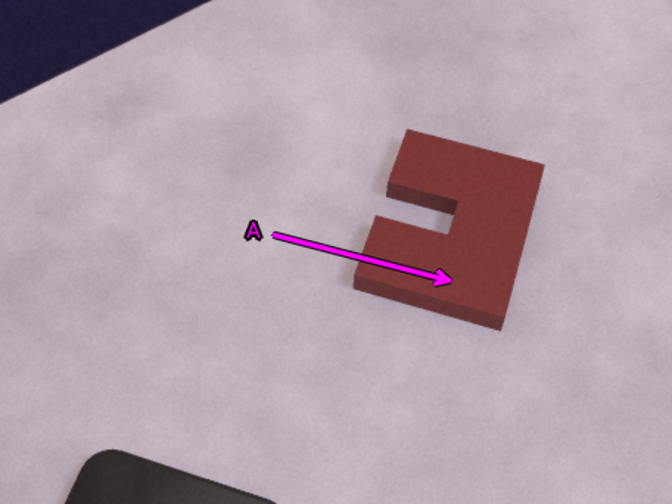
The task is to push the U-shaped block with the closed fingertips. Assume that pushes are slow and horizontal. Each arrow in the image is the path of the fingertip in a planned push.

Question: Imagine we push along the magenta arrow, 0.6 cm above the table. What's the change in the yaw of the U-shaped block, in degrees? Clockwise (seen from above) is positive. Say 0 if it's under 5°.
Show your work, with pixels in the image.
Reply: The push goes from [274, 235] to [448, 280].
In the image, it goes mostly right.
The center of mass is at [456, 226].
The push's line passes below the center of mass.
Pushing right, below the center of mass, turns it counterclockwise.
Answer: -35
